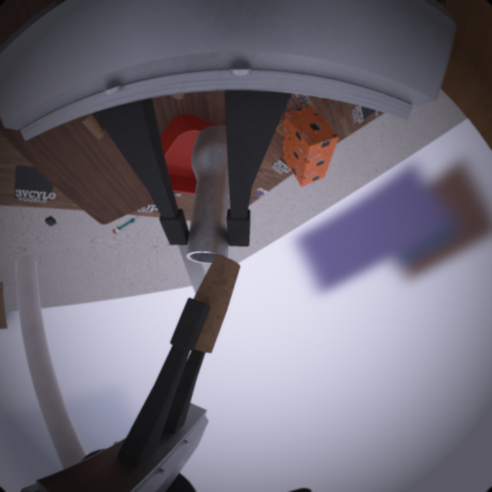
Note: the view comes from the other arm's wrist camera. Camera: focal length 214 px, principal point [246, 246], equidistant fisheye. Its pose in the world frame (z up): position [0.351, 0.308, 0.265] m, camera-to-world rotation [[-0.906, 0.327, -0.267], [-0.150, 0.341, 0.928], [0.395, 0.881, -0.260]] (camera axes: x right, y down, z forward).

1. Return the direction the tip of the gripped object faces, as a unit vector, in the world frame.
[-0.69, -0.01, -0.72]

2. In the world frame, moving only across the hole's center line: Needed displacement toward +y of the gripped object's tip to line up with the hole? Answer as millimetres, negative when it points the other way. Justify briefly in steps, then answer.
Move to the right ≈ -10.2 mm, along [-0.91, 0.00, 0.42]
Move away from the viewer ≈ 3.7 mm, along [0.00, 1.00, 0.00]
y: -10.2 × 0.0 + 3.7 × 1.0 = 3.7 mm
So: 3.7

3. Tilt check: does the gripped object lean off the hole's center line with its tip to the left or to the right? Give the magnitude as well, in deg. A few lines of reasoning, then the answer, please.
Tip at [227, 261]
20 mm back along its center line: [211, 300]
If it were straight, that would be at [225, 303]
The difference has a component of 14.1 px to the left
At about 2.18 px/mm, that's 14.1 / 2.18 = 6.5 mm
Its rear end leans asin(6.5 / 20) = 19° that way, so its tip points to the right
So: Right, 19°

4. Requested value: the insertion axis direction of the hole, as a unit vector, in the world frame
[-0.42, 0.00, -0.91]

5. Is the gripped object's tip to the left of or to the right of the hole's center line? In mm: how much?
Right, 10.2 mm

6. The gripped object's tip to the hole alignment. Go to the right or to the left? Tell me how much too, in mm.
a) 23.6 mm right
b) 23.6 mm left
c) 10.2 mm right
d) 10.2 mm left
d

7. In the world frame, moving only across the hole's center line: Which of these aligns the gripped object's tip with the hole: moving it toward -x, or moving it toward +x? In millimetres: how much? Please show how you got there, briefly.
Move to the right ≈ -10.2 mm, along [-0.91, 0.00, 0.42]
Move away from the viewer ≈ 3.7 mm, along [0.00, 1.00, 0.00]
x: -10.2 × -0.91 + 3.7 × 0.0 = 9.3 mm
So: +x, 9.3 mm
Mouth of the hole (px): [207, 258]
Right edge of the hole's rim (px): [224, 259]
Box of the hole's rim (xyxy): [190, 252, 224, 262]
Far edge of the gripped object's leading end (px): [227, 265]
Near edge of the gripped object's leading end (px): [228, 258]
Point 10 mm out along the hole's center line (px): [205, 277]
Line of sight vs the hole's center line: 73°
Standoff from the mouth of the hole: 2.3 mm
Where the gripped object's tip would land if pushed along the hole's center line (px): [228, 257]
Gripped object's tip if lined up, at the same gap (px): [206, 262]
